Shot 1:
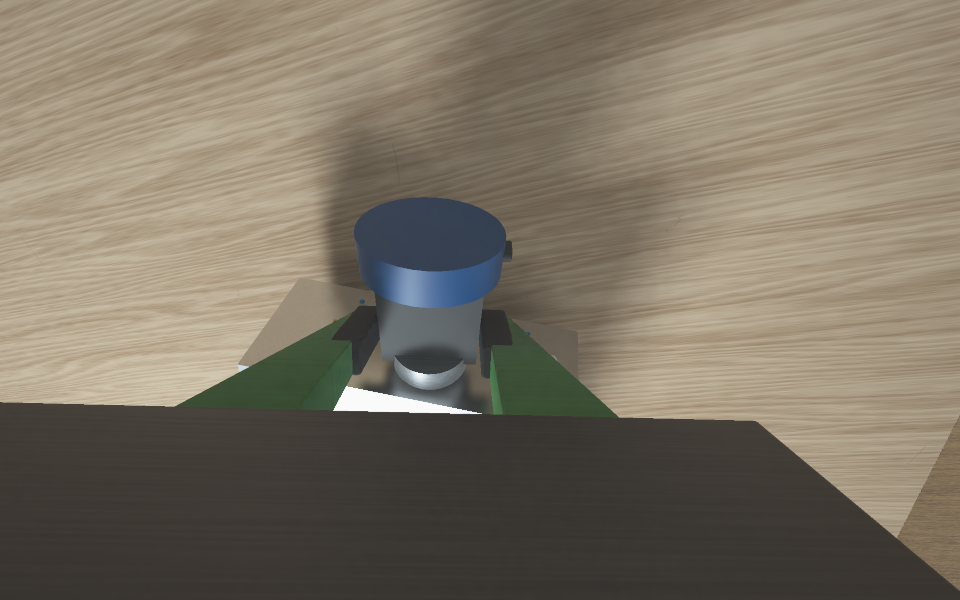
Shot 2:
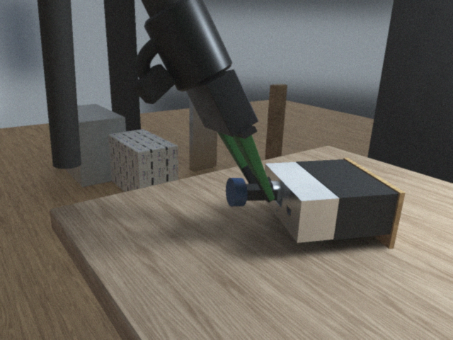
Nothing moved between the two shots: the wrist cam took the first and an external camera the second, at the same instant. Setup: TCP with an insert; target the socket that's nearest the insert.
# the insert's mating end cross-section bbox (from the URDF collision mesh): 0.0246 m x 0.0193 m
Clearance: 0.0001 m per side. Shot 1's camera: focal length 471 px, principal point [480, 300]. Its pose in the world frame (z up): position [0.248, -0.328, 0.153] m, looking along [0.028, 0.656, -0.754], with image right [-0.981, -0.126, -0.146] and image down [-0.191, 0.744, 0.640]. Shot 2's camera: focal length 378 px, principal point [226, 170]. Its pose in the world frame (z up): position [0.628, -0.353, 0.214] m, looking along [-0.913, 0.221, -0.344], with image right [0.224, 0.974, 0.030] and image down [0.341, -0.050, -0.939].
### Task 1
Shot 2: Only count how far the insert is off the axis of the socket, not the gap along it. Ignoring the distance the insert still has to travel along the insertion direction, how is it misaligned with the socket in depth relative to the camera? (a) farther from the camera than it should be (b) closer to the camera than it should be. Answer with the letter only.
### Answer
b

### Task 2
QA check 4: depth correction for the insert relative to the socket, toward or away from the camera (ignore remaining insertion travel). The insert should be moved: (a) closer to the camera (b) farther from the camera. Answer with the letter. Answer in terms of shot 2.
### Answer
b

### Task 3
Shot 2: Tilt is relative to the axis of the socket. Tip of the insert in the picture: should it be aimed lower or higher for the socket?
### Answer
higher

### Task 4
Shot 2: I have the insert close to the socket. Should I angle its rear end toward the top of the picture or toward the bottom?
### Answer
Bottom

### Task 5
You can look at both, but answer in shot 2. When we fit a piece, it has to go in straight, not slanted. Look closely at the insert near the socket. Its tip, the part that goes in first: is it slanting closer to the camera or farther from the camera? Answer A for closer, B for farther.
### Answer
B

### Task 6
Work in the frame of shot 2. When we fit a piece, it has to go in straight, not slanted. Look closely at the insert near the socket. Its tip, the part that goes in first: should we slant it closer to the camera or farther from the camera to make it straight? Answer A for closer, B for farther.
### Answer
A

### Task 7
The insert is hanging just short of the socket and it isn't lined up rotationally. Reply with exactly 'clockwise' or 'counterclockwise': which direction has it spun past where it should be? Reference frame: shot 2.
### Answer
counterclockwise

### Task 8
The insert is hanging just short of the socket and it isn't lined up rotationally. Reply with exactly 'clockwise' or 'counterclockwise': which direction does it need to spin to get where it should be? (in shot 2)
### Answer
clockwise

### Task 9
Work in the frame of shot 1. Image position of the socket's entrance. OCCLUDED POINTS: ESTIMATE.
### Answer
[435, 347]

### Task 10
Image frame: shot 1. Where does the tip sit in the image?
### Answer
[430, 360]

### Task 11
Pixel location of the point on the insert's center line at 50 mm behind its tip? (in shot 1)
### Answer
[431, 245]

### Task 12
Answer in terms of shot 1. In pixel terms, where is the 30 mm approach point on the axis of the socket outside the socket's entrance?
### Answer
[441, 282]

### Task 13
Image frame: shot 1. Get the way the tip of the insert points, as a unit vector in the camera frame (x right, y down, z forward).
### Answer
[-0.08, 0.70, 0.71]

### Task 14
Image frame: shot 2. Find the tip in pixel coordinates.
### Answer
[277, 192]

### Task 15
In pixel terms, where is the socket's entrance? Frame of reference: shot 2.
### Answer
[278, 198]

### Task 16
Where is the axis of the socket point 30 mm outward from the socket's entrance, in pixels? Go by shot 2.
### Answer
[252, 199]

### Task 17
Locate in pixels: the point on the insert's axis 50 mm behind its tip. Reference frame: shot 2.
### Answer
[234, 192]

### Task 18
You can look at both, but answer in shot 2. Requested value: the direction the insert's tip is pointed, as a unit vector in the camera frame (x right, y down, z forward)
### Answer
[0.96, 0.01, 0.28]

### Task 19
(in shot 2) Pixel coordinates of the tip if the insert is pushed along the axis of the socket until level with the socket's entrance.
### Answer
[278, 191]

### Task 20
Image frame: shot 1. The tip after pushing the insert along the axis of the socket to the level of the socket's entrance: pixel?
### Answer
[430, 363]
